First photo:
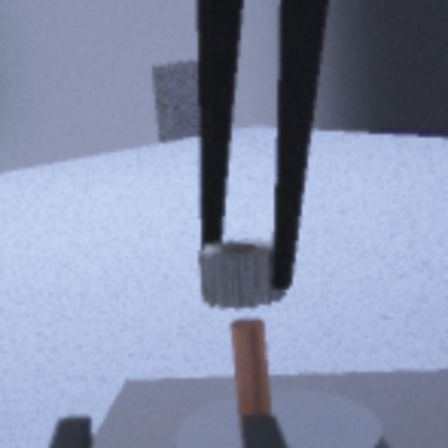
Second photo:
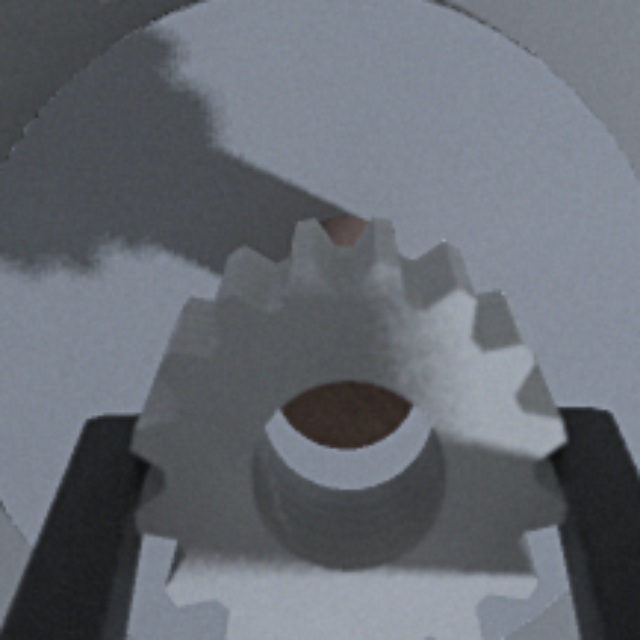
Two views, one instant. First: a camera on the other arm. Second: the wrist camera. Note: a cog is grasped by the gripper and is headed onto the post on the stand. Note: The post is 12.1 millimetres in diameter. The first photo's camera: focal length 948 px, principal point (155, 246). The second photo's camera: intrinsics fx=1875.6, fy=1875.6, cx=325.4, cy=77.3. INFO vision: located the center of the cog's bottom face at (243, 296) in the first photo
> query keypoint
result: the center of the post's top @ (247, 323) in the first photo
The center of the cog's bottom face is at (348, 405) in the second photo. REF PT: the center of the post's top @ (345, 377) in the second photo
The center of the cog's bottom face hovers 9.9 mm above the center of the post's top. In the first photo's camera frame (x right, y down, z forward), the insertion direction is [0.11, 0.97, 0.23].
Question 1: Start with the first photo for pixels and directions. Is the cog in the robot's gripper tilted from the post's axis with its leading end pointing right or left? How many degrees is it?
0°
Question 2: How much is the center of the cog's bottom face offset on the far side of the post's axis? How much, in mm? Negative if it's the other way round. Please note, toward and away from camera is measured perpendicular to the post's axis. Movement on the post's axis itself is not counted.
0
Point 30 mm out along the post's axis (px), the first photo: (240, 241)
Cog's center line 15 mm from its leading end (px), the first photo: (240, 255)
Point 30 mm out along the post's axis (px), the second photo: (346, 493)
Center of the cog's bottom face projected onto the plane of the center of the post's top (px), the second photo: (347, 373)
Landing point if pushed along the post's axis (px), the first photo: (246, 323)
